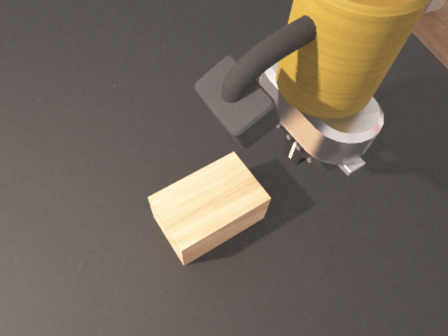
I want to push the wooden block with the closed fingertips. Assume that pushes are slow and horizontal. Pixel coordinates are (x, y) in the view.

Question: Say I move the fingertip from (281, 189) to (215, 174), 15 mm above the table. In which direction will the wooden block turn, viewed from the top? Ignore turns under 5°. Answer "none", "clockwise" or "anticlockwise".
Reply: anticlockwise
